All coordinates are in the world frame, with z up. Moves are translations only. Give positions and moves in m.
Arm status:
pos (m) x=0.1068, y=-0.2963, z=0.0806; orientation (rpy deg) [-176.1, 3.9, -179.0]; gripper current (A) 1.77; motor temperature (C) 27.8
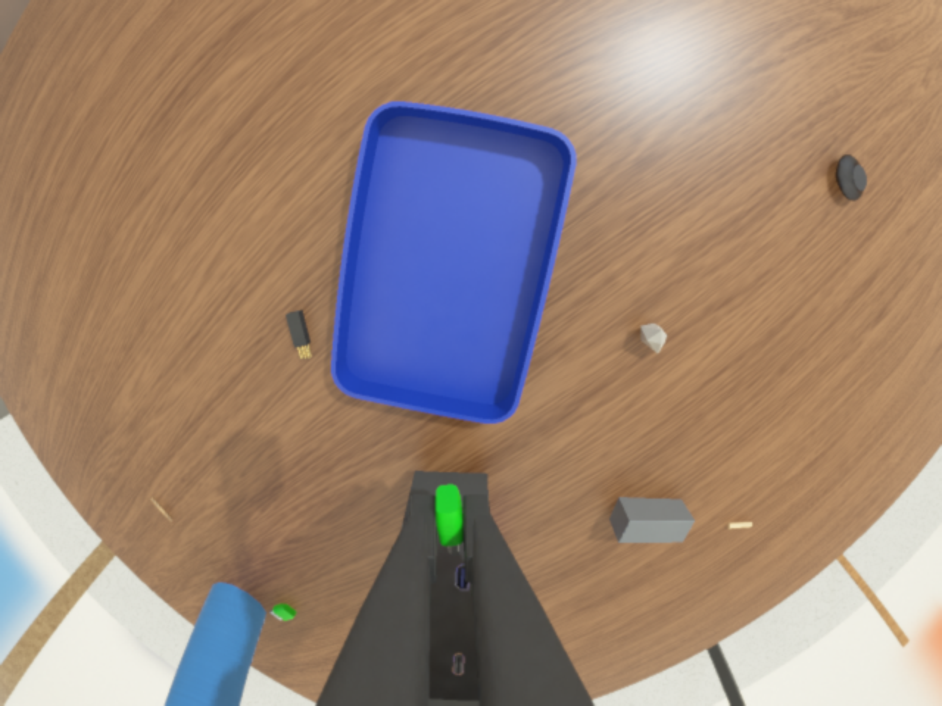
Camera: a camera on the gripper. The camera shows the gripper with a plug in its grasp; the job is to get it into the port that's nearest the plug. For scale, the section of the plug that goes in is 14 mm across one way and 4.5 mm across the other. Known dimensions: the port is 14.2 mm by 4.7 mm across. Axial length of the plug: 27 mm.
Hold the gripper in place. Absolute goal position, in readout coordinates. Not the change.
x=0.1068, y=-0.2963, z=0.0806
